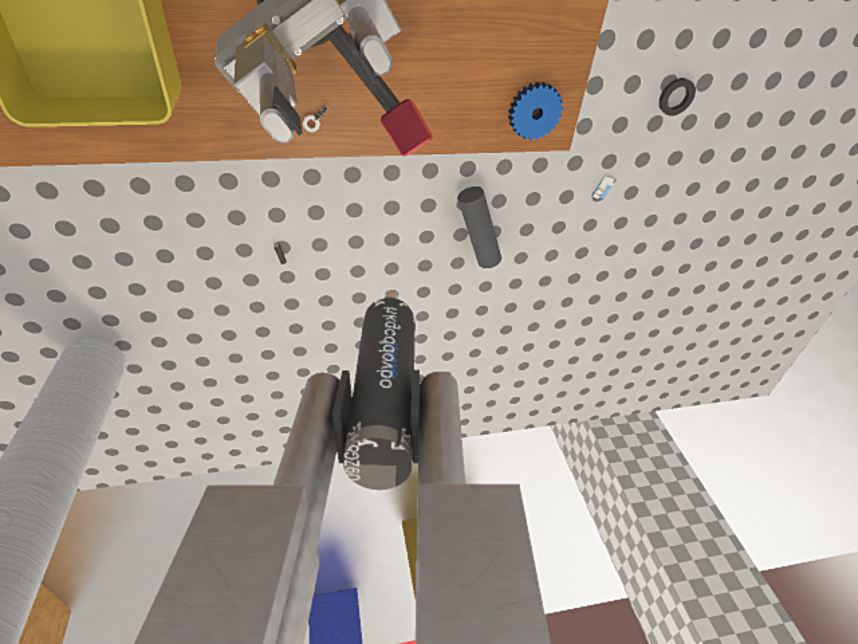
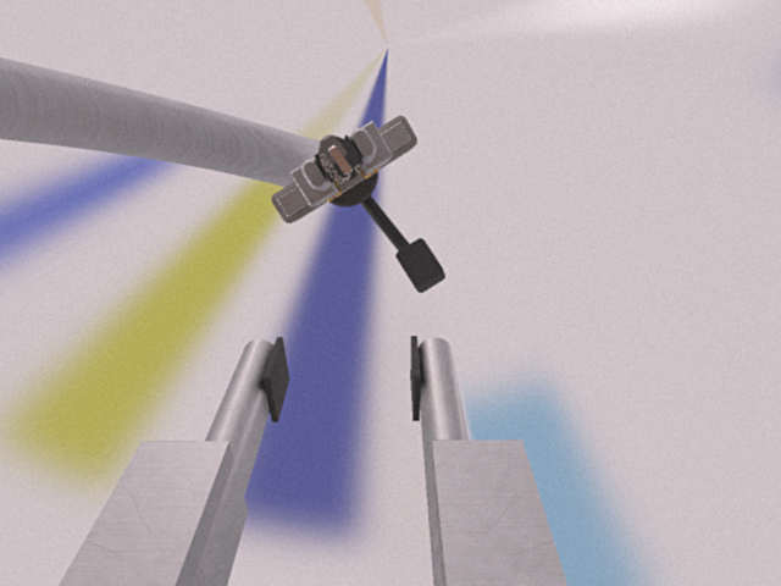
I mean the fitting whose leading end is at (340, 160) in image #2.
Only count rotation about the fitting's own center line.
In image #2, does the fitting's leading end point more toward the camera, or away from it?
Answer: toward
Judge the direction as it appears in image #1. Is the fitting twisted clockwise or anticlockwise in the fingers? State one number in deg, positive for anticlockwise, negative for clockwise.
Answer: -4
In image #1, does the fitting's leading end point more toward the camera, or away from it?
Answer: away
